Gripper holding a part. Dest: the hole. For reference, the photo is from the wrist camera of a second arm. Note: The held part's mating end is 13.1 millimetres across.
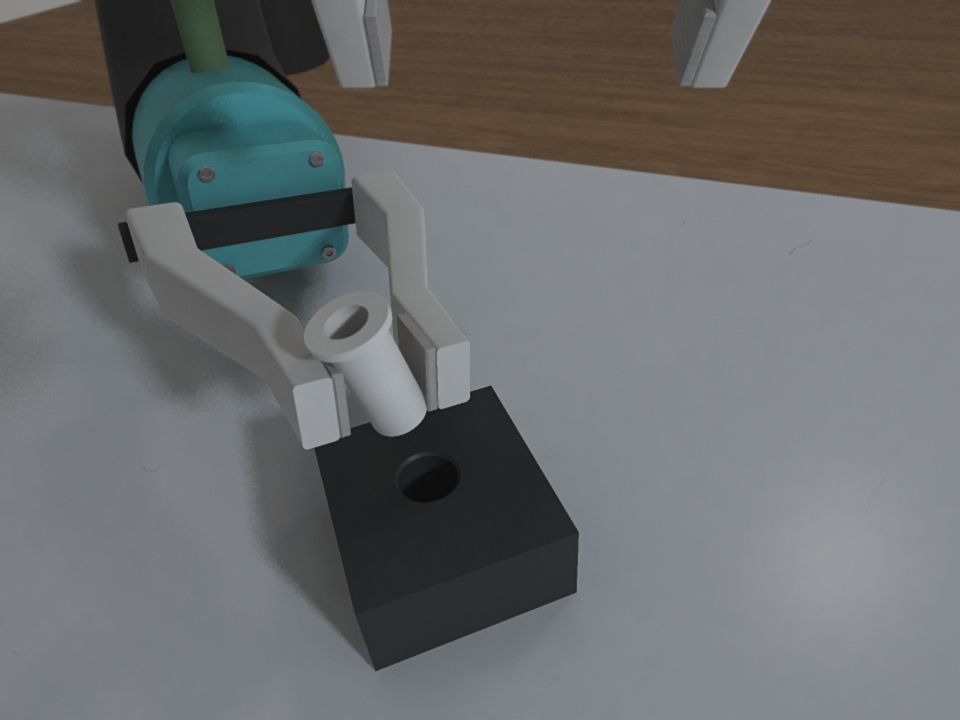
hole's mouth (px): (427,476)
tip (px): (399,412)
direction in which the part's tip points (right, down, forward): [0.28, 0.67, 0.69]
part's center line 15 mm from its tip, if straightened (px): (388,361)
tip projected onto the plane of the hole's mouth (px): (410,463)

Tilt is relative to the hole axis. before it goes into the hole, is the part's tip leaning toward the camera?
no

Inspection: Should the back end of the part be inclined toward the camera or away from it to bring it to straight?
The back end should be inclined 3° away from the camera.

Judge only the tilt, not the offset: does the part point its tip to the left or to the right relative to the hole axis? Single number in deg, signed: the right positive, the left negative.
13

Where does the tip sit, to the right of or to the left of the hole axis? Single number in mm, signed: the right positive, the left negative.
-3.5

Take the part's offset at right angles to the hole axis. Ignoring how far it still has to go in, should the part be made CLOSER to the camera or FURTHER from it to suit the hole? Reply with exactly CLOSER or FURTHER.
CLOSER

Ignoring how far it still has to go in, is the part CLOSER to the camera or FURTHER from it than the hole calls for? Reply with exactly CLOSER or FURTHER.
FURTHER
